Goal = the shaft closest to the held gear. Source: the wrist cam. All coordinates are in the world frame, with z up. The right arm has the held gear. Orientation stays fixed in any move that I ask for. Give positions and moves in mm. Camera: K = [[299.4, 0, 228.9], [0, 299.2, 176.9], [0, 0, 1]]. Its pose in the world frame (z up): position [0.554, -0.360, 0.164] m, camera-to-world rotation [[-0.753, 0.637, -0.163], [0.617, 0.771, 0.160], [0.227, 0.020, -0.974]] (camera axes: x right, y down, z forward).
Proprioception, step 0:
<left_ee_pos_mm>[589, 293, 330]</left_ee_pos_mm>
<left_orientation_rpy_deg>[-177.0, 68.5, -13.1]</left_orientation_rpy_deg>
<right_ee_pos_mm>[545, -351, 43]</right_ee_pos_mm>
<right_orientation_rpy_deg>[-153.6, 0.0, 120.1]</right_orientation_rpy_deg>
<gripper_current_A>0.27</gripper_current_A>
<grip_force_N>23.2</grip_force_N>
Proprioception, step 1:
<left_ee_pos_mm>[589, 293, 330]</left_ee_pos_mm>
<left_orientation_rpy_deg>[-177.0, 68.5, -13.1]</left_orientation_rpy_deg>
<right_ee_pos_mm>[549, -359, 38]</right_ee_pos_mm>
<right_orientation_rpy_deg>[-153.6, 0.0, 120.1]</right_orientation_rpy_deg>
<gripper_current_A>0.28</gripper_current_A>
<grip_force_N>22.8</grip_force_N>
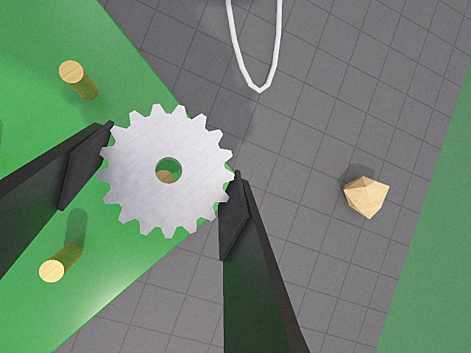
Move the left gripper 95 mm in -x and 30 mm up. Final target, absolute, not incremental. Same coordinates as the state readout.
[494, 293, 360]

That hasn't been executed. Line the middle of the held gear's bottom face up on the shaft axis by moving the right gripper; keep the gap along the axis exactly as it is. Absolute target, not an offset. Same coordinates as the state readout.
[553, -357, 38]

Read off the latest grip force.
22.8 N
